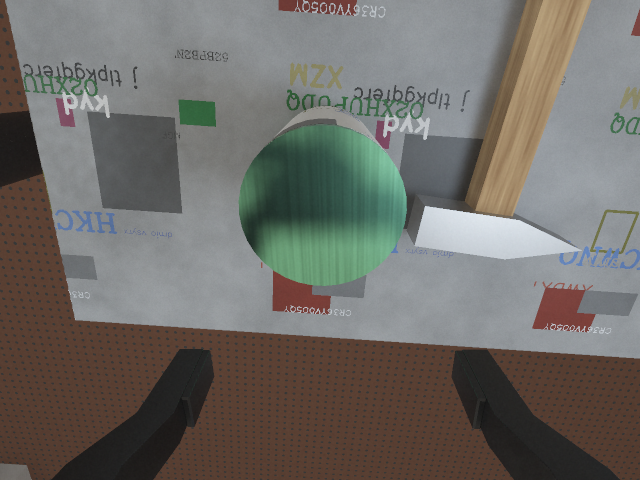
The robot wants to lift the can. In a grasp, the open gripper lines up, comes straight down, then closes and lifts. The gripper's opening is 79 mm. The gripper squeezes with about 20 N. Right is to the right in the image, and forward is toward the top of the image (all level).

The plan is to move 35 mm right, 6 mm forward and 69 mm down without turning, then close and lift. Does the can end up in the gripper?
No

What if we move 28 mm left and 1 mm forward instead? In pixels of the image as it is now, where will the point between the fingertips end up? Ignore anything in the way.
[245, 359]

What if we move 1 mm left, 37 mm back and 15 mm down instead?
[327, 410]

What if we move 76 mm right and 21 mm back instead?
[550, 415]

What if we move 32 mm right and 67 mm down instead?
[396, 270]

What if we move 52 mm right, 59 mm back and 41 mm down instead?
[436, 404]

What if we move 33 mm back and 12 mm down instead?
[330, 410]

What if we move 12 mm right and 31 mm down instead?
[361, 310]
